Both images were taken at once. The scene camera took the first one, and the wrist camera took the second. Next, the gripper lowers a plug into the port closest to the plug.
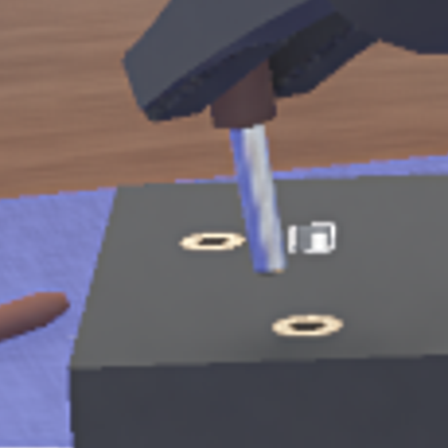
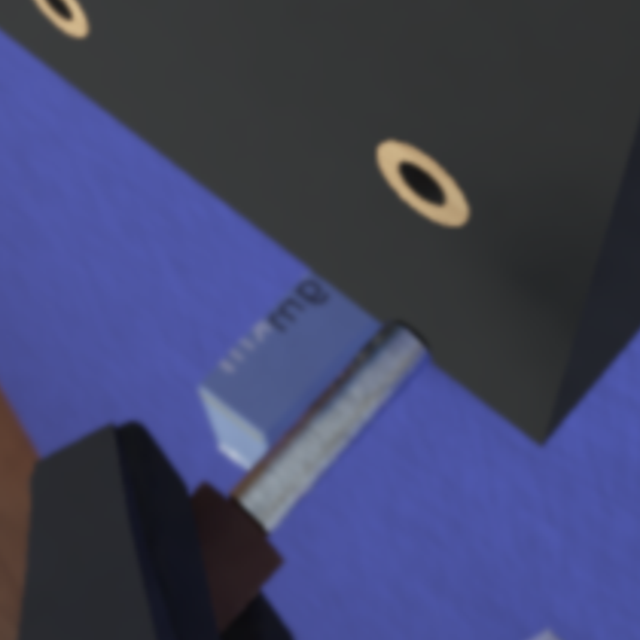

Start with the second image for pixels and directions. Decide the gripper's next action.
Tilt the plug's back end 7° toward the viewer, pivoting on its leading end. Shift the plug 6.7 mm to the left and 2.1 mm toward the viewer. Then guide it straight in.
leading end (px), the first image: (271, 271)
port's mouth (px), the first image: (307, 326)
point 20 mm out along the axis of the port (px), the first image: (300, 161)
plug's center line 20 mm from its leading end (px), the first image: (242, 103)
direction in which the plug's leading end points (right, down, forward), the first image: [0.16, 0.96, 0.24]
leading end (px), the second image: (414, 334)
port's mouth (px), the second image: (422, 183)
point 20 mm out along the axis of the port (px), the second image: (242, 372)
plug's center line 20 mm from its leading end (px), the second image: (223, 542)
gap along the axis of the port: 8.4 mm
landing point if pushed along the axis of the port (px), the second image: (485, 256)
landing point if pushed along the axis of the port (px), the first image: (274, 341)
